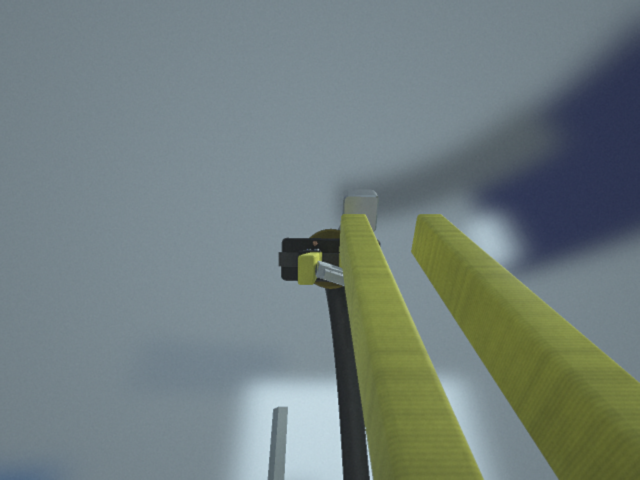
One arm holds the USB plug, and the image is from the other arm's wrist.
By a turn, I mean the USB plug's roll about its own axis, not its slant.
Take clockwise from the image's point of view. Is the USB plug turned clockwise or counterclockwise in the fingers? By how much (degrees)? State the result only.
17° clockwise

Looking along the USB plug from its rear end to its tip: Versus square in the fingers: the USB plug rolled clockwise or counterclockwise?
counterclockwise

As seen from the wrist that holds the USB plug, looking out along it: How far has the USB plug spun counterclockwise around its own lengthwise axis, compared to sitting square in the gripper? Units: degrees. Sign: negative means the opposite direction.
17
